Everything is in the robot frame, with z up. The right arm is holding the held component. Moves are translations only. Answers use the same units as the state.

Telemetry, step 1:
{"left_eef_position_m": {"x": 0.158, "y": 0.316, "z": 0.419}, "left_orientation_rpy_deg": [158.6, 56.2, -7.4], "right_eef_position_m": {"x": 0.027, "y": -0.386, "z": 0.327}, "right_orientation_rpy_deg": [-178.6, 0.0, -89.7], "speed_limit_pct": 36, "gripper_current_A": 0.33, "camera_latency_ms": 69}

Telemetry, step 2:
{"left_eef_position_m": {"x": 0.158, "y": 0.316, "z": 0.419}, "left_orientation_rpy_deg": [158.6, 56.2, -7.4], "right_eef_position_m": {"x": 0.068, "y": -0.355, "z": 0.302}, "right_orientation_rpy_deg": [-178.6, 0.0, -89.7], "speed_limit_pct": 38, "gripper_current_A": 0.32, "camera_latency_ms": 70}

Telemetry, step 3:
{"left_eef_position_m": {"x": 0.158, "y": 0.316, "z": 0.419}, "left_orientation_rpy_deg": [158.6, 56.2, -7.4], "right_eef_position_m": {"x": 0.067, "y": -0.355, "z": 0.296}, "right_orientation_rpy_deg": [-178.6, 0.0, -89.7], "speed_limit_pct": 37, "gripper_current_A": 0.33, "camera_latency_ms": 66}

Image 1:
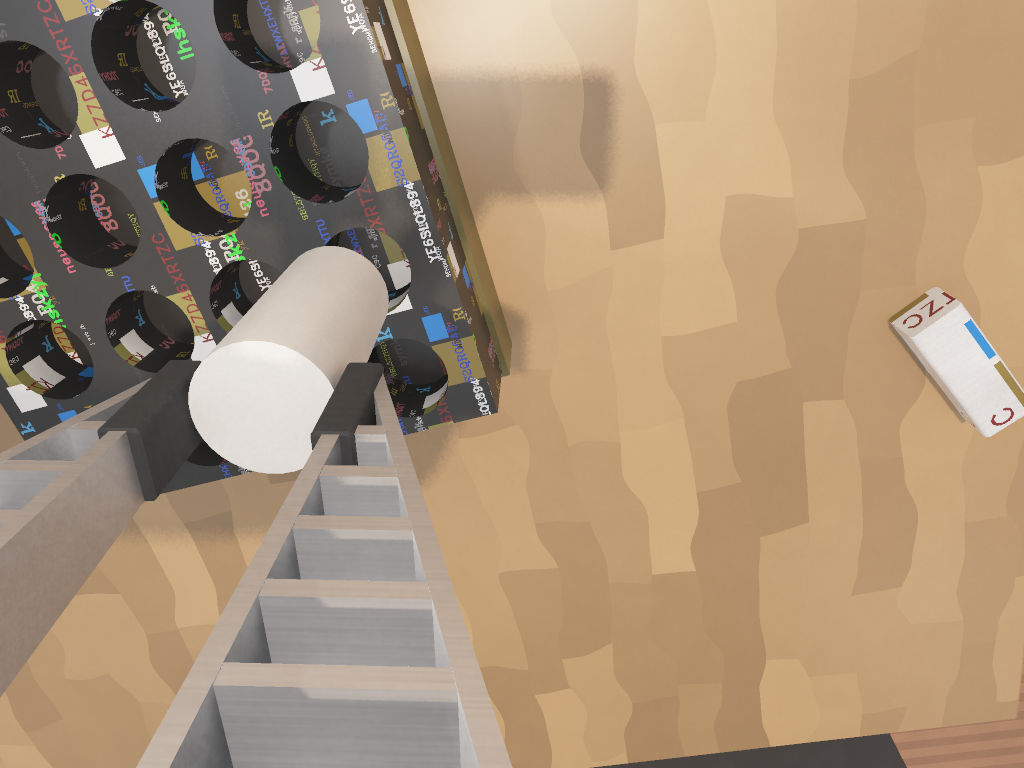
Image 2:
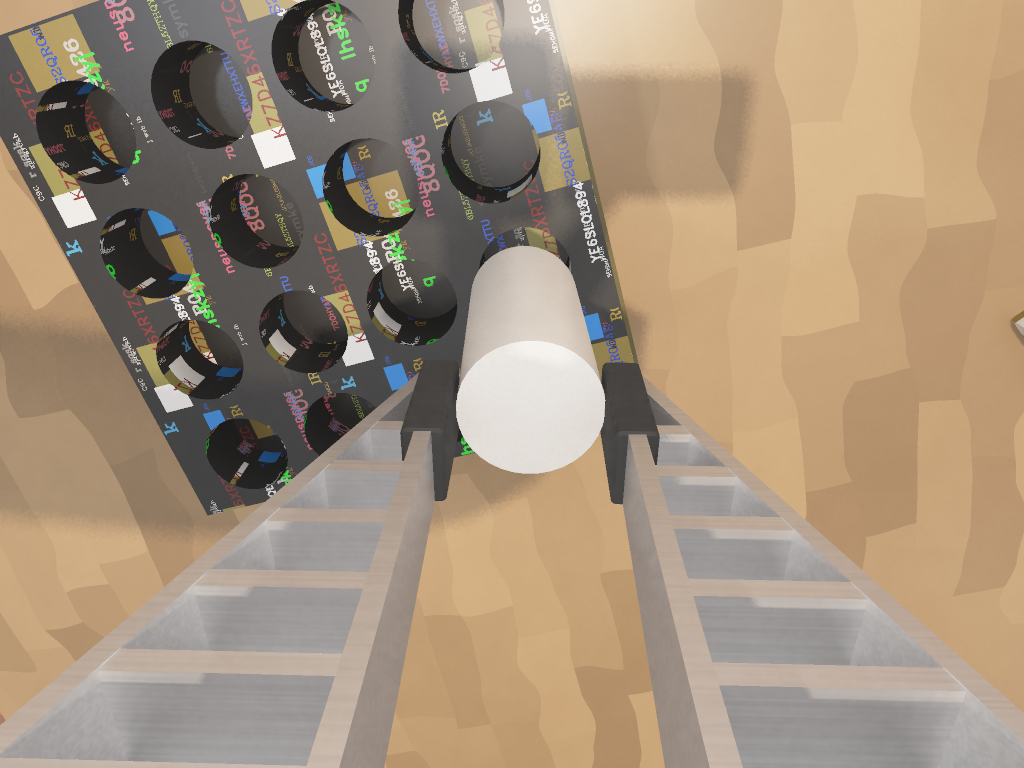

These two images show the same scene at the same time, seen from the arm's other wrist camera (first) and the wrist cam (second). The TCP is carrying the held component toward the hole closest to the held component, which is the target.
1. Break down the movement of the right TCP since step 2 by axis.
{"x": -0.001, "y": 0.000, "z": -0.006}
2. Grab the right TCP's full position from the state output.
{"x": 0.067, "y": -0.355, "z": 0.296}
